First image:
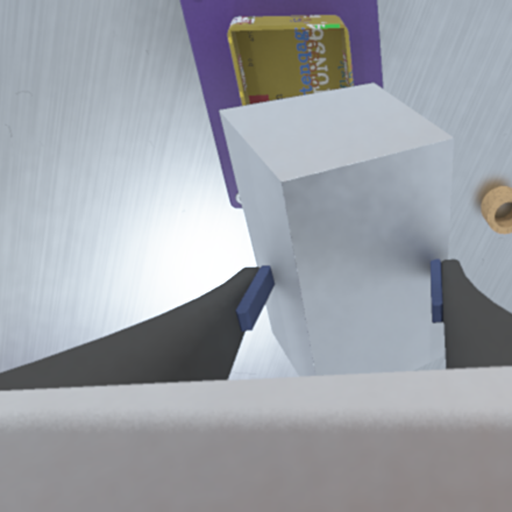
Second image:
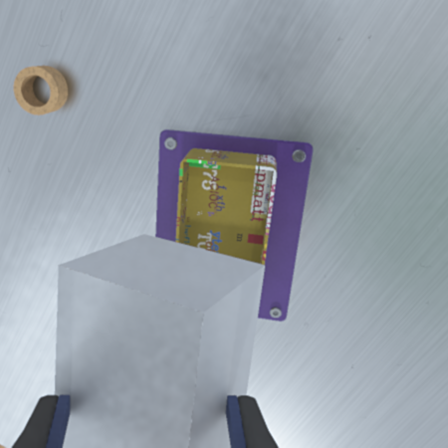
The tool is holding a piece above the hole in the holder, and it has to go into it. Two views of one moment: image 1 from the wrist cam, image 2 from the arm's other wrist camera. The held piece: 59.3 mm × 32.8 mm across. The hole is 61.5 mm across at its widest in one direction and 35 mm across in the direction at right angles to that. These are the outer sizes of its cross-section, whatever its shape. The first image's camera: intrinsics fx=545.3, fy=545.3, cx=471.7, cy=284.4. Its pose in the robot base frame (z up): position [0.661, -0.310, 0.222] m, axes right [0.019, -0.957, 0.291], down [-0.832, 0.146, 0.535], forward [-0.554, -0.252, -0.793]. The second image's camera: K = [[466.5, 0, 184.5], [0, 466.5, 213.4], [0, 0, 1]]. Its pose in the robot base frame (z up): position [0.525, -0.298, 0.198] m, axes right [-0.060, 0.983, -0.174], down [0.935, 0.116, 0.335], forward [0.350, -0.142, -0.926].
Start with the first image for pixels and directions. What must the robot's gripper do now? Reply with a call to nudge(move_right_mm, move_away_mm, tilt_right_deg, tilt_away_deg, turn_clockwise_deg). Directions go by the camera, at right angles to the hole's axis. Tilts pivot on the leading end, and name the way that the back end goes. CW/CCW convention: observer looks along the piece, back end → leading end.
nudge(-0.3, 0.9, -19, -7, 0)
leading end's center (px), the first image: (318, 218)
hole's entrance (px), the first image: (303, 124)
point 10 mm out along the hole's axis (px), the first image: (304, 133)
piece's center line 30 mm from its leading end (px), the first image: (380, 287)
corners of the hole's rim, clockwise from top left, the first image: (230, 30), (344, 27), (361, 199), (267, 209)
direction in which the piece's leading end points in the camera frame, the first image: [-0.59, -0.55, 0.59]
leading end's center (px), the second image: (188, 358)
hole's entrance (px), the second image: (220, 239)
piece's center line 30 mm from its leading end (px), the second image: (117, 422)
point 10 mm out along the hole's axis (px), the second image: (218, 249)
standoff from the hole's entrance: 77 mm
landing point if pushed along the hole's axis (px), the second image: (220, 241)
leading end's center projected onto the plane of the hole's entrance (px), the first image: (303, 122)
